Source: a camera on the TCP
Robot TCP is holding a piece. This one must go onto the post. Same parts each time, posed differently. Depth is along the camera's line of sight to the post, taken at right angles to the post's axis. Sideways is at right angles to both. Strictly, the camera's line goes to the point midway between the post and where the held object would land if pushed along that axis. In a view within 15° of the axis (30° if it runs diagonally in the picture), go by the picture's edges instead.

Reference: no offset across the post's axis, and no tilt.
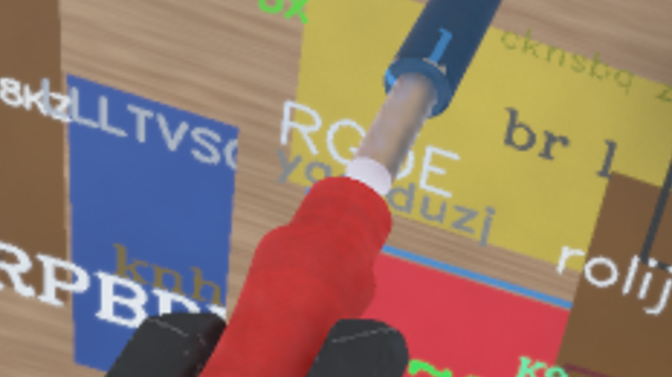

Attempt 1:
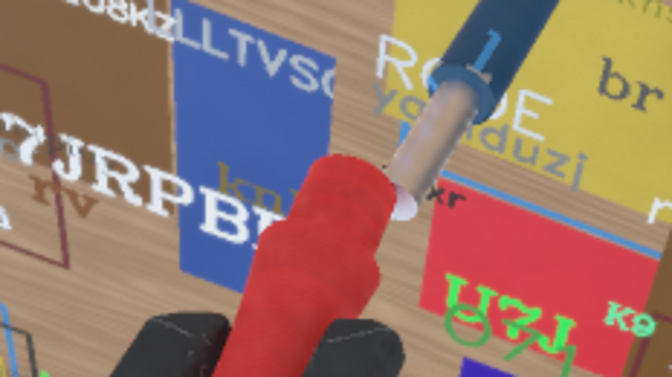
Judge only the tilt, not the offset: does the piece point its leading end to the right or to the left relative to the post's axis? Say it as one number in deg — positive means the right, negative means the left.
-7

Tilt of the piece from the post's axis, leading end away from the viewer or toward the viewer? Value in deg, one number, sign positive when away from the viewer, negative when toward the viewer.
-1

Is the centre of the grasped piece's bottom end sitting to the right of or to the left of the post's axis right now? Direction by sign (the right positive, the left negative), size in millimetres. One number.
-4.6
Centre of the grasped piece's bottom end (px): (353, 186)
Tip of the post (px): (394, 201)

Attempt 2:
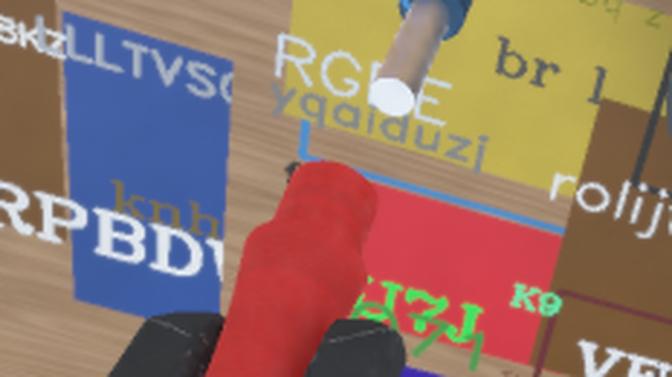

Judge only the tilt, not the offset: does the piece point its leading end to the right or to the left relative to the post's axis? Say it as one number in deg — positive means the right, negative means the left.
-2

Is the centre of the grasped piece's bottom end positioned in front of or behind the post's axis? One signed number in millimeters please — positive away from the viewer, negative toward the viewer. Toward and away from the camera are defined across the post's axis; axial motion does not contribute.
-0.1

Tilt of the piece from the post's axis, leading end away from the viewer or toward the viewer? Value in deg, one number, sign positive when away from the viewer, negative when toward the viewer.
-3

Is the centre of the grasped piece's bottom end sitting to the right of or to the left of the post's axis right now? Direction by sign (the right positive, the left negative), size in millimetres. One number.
-1.2
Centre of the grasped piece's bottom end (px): (335, 193)
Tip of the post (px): (392, 96)

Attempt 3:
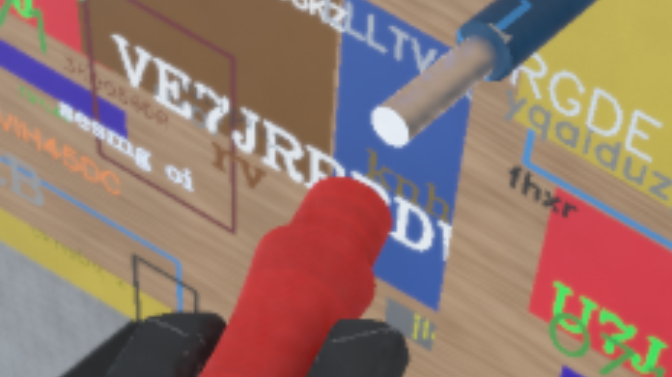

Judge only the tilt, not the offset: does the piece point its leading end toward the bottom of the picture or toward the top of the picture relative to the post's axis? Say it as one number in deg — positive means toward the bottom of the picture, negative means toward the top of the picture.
-13

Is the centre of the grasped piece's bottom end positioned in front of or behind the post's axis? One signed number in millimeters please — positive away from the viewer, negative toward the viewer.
-5.8

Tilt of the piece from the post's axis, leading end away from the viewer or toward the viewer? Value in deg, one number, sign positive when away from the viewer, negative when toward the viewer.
15

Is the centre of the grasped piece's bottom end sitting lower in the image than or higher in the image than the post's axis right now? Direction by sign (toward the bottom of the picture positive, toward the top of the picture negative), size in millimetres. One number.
4.6
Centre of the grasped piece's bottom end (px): (349, 211)
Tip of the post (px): (390, 126)

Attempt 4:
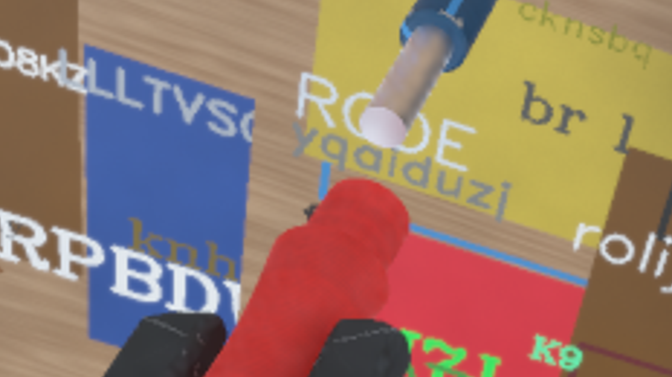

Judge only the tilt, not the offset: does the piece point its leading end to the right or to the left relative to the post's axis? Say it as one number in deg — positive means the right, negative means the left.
2

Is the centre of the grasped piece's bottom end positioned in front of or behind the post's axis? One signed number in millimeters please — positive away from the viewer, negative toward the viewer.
4.6

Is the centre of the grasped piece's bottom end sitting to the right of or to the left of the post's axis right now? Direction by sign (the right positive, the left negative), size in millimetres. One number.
3.4
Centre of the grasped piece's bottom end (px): (368, 213)
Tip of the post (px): (382, 127)

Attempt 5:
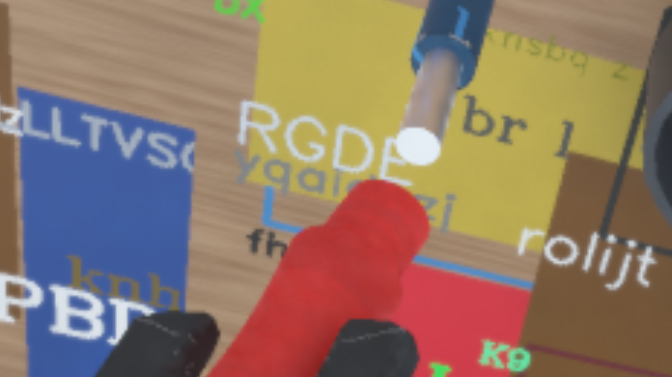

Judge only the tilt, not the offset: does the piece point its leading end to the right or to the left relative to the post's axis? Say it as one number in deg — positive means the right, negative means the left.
12

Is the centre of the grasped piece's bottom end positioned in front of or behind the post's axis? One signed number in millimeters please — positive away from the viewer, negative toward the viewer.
-2.9

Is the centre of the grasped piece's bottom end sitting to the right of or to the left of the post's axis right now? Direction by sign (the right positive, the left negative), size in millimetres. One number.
-0.8
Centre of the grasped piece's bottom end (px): (389, 215)
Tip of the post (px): (417, 146)

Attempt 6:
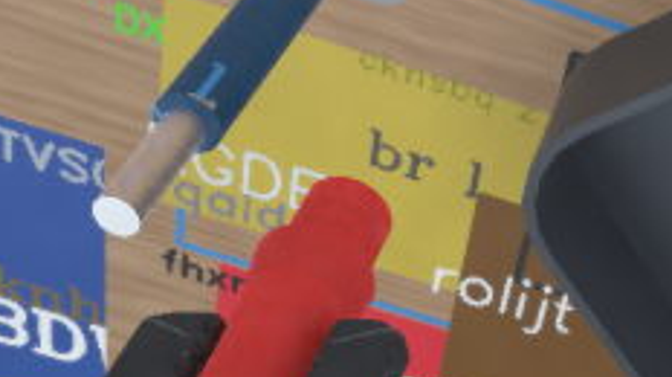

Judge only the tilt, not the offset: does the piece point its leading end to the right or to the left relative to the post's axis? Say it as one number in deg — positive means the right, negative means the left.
0

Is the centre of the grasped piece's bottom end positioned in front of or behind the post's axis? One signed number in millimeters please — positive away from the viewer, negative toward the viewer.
-20.0

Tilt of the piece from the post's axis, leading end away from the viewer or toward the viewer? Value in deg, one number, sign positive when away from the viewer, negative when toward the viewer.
0

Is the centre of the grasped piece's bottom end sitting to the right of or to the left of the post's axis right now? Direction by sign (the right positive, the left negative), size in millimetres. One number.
20.8
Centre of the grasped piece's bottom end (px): (349, 211)
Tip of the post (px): (116, 216)

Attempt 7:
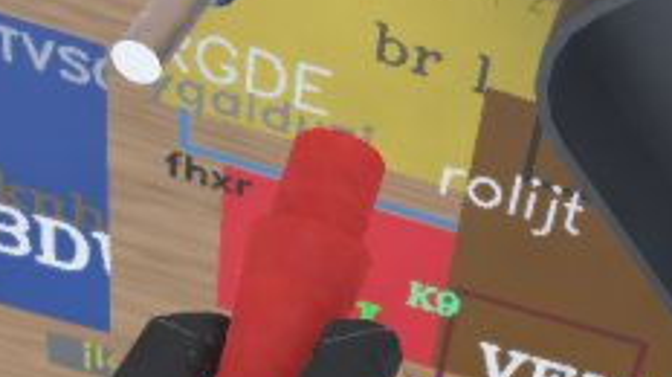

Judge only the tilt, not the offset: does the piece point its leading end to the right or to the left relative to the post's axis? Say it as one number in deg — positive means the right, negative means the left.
-11

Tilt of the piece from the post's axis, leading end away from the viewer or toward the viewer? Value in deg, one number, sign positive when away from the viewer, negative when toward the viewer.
-20

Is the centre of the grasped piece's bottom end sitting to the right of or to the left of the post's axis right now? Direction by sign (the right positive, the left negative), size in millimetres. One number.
22.8
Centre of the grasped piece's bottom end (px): (340, 153)
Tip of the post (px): (136, 62)
